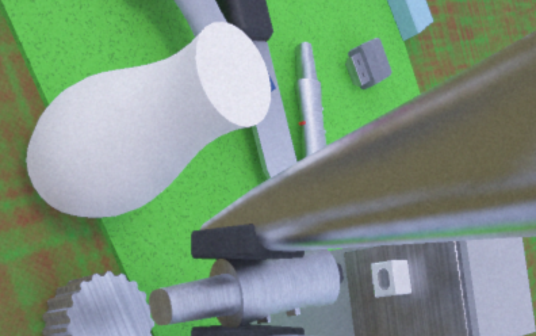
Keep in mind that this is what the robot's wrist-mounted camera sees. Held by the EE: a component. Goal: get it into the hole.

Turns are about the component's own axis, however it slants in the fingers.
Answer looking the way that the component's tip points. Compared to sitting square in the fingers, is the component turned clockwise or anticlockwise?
anticlockwise
